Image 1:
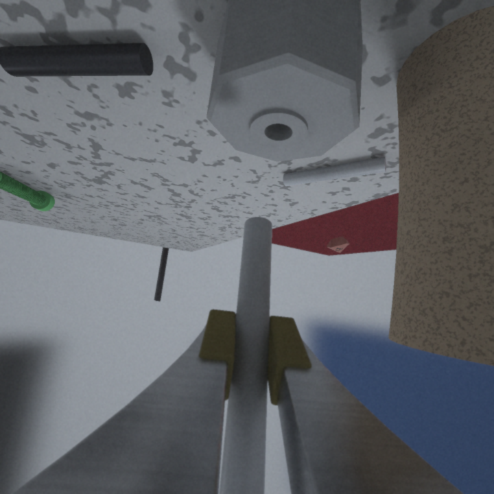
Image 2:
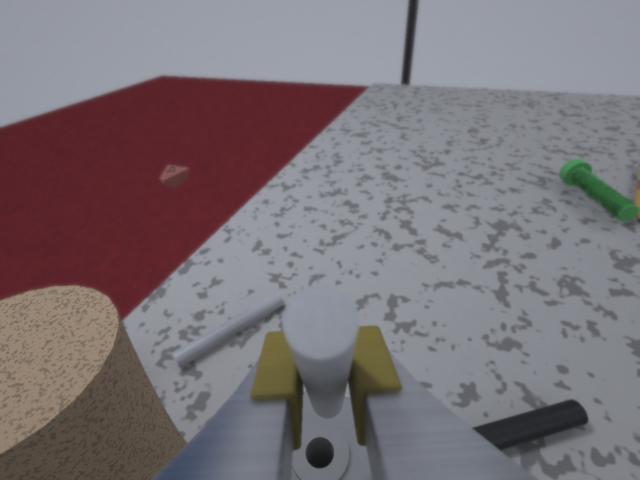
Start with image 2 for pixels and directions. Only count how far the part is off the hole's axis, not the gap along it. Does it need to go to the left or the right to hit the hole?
left

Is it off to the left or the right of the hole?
right

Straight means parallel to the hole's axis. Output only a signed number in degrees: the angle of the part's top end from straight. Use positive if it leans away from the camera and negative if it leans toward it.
-20
